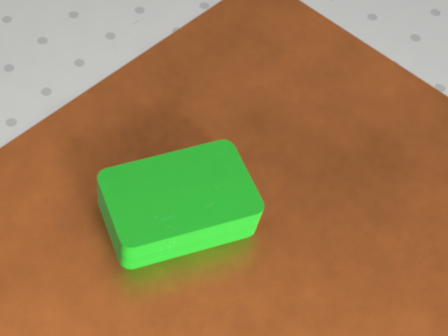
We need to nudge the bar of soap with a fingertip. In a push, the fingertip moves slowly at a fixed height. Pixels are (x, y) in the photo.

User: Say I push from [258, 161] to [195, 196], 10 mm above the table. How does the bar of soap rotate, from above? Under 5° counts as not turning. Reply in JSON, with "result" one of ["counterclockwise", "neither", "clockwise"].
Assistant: {"result": "neither"}

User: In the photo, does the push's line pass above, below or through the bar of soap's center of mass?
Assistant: Through it

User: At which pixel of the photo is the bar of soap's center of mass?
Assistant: [177, 203]

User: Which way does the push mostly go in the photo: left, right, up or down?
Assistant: left
